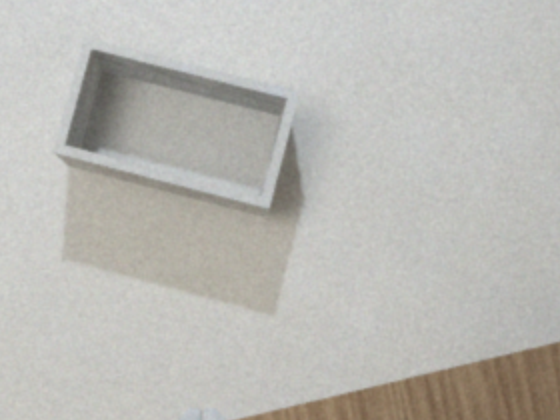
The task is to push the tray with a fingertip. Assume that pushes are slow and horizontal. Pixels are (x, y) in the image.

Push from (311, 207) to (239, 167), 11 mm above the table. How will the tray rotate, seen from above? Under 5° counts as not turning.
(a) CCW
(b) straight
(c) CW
b
